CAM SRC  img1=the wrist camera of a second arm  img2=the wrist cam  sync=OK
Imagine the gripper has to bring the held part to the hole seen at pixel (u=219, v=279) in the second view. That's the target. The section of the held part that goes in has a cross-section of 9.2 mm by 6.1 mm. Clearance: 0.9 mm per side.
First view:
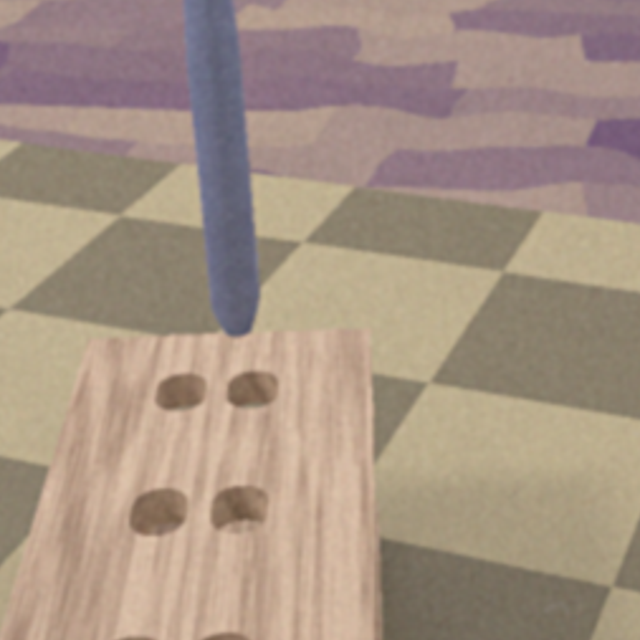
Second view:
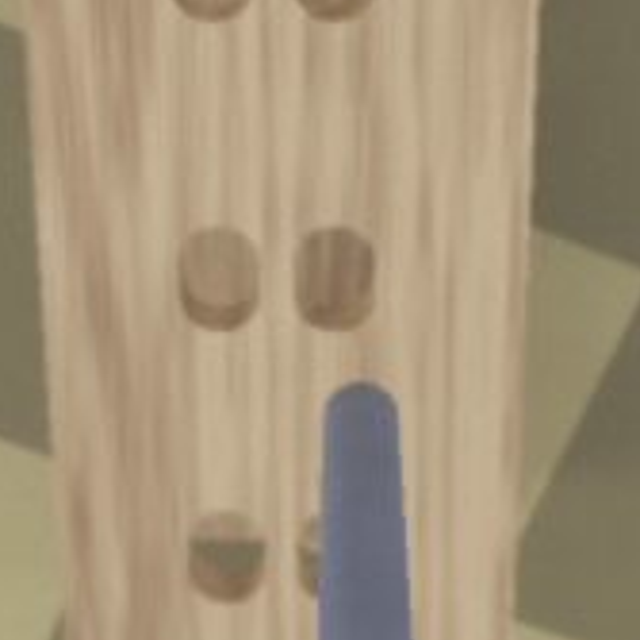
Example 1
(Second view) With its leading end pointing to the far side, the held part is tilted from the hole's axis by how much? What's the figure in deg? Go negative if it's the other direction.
0.0

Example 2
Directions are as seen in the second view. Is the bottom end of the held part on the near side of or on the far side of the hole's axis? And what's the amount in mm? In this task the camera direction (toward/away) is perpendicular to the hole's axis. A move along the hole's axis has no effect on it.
Near side, 1.5 mm

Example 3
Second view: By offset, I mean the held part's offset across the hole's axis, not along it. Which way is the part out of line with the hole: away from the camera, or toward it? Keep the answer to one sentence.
It is out of line toward the camera.

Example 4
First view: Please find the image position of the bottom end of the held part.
(238,326)

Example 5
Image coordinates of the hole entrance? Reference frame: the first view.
(159,511)

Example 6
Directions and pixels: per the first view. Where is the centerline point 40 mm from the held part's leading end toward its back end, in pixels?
(211,31)

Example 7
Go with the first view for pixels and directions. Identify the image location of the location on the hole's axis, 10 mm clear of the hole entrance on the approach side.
(151,451)

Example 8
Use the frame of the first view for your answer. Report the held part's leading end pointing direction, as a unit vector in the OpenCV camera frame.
[0.04, 0.88, 0.48]

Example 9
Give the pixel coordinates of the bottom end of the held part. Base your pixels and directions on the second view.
(360,410)

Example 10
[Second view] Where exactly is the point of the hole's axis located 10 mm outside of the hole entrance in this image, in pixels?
(212,322)

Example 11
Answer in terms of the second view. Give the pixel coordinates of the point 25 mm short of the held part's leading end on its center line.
(363,575)

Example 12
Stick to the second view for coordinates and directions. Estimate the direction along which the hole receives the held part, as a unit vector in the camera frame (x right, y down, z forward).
[0.00, -0.39, 0.92]

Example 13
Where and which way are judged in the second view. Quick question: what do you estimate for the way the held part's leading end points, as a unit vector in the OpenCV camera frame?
[0.00, -0.39, 0.92]

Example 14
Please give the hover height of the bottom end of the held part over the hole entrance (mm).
28.6 mm

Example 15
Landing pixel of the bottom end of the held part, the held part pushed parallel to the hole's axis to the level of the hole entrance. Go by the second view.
(357,274)

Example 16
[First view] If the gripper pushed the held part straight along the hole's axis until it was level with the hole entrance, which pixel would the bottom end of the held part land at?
(255,505)

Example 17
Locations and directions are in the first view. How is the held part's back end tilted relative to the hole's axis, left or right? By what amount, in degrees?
0.0°

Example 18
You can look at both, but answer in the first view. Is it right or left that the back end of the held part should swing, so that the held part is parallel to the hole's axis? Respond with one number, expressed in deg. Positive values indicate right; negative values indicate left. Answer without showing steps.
0.0
